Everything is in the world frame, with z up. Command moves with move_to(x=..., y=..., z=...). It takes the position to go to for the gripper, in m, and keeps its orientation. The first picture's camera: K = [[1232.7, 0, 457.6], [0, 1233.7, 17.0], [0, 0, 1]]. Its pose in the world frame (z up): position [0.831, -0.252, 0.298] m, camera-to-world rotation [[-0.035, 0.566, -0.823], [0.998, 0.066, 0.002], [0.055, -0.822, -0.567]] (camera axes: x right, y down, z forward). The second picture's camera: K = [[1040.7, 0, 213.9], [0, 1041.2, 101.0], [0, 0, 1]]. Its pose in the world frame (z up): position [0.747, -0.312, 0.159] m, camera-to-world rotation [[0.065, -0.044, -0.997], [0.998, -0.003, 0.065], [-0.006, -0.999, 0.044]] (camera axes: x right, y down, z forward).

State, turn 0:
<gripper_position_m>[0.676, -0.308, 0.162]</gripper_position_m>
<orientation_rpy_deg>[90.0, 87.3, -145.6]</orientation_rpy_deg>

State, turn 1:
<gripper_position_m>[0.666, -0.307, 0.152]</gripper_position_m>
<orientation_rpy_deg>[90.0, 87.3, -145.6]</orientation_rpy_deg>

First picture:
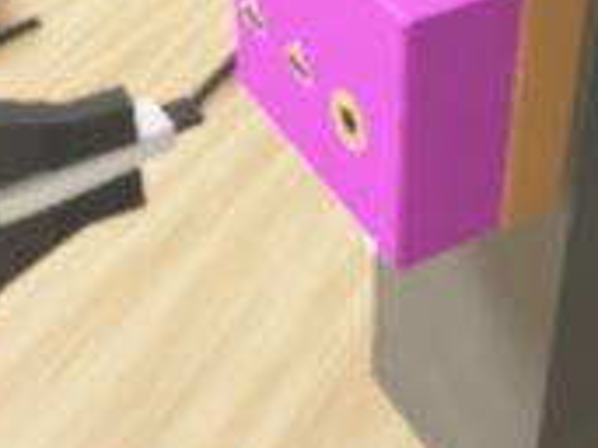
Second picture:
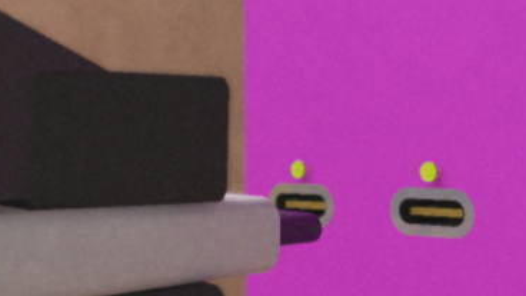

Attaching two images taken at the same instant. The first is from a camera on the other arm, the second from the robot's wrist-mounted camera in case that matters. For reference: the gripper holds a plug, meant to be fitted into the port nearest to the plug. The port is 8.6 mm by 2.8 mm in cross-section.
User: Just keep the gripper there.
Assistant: move_to(x=0.666, y=-0.307, z=0.152)
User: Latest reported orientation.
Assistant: [90.0, 87.3, -145.6]
